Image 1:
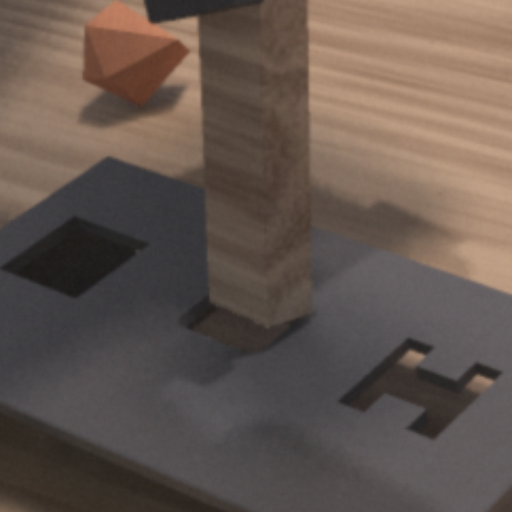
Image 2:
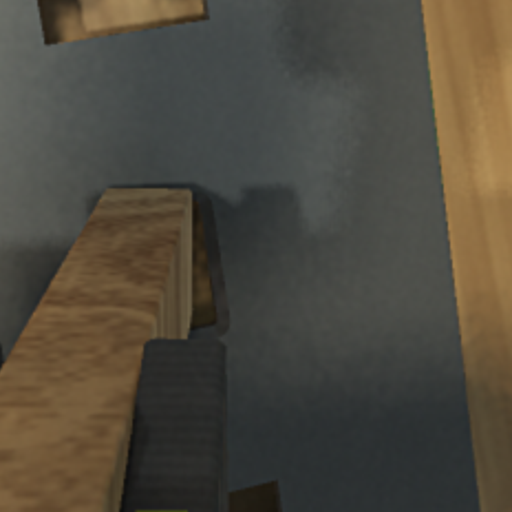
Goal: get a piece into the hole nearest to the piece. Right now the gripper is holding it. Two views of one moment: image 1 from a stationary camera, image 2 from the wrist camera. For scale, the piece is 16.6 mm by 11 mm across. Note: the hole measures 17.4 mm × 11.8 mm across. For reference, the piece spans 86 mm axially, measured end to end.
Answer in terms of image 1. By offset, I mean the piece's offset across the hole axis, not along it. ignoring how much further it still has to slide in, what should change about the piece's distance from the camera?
make it farther
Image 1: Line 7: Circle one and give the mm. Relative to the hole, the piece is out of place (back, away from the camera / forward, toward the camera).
Forward, toward the camera, 1 mm
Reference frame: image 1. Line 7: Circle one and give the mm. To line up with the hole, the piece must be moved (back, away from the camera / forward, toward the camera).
Back, away from the camera, 1 mm
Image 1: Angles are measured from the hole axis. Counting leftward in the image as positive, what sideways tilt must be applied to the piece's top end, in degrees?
10°
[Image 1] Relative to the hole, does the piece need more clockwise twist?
No.
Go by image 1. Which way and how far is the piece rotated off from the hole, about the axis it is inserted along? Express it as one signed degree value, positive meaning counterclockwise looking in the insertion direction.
-8°
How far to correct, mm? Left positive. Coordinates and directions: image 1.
4 mm
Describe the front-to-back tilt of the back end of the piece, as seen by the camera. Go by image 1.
Leaning away from the camera
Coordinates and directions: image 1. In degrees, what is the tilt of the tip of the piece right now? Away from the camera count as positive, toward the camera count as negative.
-13°
